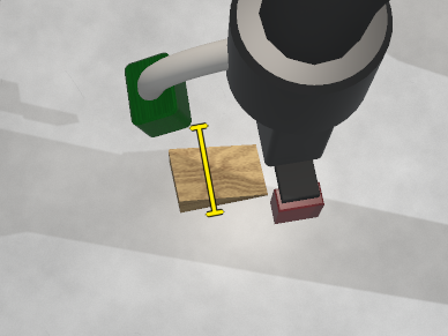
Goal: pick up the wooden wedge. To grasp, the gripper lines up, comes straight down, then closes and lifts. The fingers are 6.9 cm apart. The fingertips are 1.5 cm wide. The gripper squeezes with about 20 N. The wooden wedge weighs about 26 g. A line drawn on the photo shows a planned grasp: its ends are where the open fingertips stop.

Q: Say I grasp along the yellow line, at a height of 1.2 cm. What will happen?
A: It's held firmly, and lifts cleanly.
